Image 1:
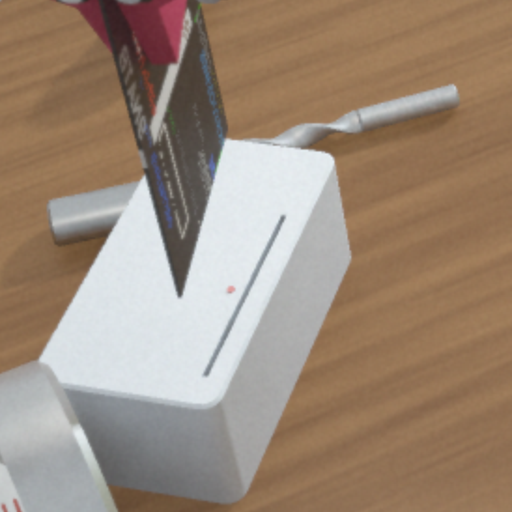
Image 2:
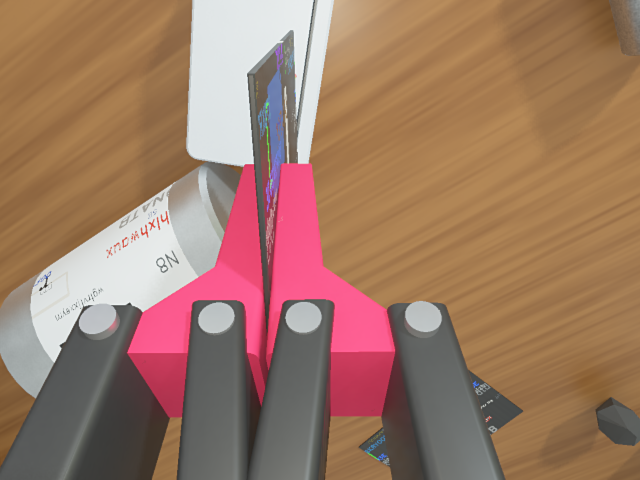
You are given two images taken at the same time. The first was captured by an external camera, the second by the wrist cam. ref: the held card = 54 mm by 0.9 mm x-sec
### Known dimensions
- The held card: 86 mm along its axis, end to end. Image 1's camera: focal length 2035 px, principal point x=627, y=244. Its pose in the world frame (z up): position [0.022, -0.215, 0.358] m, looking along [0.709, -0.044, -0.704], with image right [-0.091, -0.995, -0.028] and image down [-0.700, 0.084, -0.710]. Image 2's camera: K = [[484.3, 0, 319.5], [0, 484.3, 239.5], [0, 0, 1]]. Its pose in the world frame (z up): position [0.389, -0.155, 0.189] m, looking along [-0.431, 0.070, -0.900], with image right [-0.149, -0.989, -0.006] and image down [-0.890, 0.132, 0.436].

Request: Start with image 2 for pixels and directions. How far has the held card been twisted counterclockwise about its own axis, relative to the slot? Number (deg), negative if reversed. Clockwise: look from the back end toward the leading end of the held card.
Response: 10
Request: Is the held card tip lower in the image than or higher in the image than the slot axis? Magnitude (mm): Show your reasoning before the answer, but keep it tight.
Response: Leading end at x=295, y=129, slot at x=304, y=77
Gap along the axis ≈ 36.5 mm
Pushed straight in, it lands at x=300, y=106
Its miss has a component of 28.1 px down in the image
Scale that way ≈ 2.87 px/mm
Offset = 28.1 / 2.87 = 9.8 mm
=> Lower, 9.8 mm
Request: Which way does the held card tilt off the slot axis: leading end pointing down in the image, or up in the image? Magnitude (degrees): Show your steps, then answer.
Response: Leading end at x=295, y=129
50 mm back along its center line: x=283, y=188
If it were straight, that would be at x=282, y=185
The difference has a component of 2.4 px down in the image
At about 4.66 px/mm, that's 2.4 / 4.66 = 0.5 mm
Its back end leans asin(0.5 / 50) = 1° that way, so its leading end points up in the image
=> Up, 1 degree
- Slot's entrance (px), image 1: x=245, y=292
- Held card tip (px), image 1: x=204, y=210
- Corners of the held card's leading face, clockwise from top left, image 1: x=223, y=132, x=227, y=132, x=183, y=293, x=179, y=293
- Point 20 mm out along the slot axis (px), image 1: x=231, y=232
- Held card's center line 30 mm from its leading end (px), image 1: x=179, y=109
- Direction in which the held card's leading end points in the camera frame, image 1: [0.03, 0.70, 0.71]
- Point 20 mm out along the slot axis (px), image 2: x=302, y=86
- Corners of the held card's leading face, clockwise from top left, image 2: x=290, y=35, x=293, y=35, x=299, y=208, x=296, y=208
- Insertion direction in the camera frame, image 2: [0.01, -0.44, 0.90]
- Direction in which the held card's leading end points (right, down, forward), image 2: [0.00, -0.45, 0.90]
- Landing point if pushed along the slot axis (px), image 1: x=231, y=321
